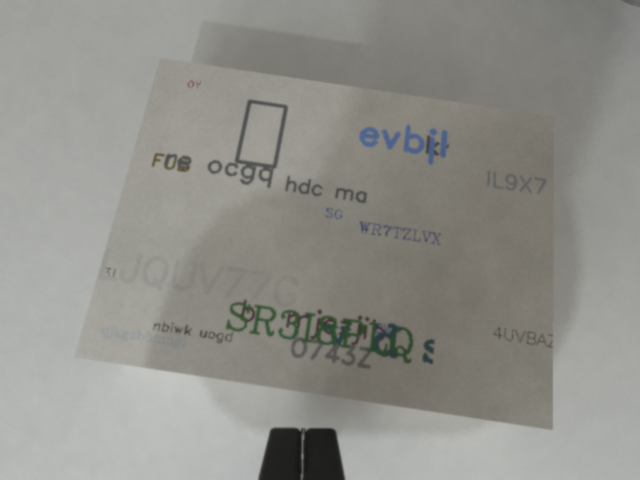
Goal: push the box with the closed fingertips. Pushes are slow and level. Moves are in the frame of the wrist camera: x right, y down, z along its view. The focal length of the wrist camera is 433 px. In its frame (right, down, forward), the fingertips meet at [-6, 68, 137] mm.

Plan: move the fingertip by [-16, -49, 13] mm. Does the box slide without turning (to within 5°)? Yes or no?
No

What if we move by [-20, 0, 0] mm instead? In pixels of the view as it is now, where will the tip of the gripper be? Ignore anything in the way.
[238, 455]
